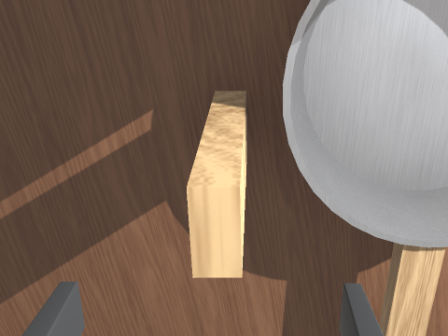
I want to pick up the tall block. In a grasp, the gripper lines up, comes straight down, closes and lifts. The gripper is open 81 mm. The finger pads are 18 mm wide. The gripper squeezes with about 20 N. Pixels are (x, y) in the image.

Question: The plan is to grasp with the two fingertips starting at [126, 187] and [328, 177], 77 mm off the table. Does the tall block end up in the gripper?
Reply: Yes.
